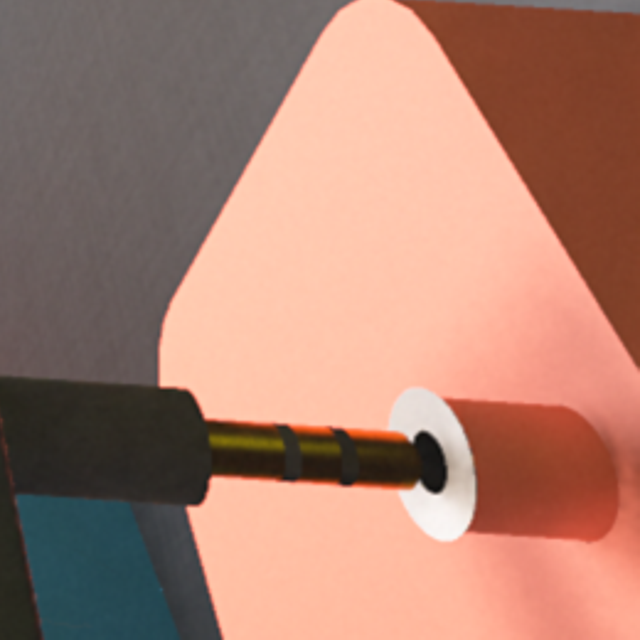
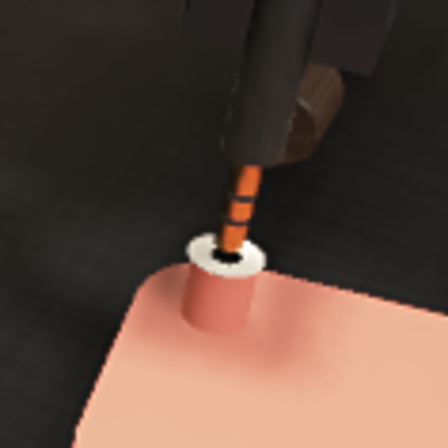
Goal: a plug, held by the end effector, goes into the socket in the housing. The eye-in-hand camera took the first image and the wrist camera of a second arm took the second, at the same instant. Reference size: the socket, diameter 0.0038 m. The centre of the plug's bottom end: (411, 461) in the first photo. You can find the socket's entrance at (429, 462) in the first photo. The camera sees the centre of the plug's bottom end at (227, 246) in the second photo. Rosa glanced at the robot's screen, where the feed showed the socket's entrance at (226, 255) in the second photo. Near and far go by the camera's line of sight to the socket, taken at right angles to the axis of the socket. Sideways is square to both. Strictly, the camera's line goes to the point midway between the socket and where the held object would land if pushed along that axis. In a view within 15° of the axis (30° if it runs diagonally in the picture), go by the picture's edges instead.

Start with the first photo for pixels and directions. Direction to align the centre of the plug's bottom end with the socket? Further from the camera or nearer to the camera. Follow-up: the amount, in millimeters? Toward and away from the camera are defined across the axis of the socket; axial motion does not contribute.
0.1 mm further
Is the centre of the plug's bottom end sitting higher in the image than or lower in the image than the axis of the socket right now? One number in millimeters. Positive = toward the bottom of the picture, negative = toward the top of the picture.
0.0
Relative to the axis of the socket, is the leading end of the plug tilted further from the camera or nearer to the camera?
Nearer
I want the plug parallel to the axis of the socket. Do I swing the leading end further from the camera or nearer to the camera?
Further
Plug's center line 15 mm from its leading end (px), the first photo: (173, 445)
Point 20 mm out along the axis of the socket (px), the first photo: (117, 440)
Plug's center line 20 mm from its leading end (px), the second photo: (262, 108)
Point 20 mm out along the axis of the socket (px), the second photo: (255, 115)
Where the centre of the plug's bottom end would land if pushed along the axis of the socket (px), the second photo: (225, 255)
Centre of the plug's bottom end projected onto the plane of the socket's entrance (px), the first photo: (431, 462)
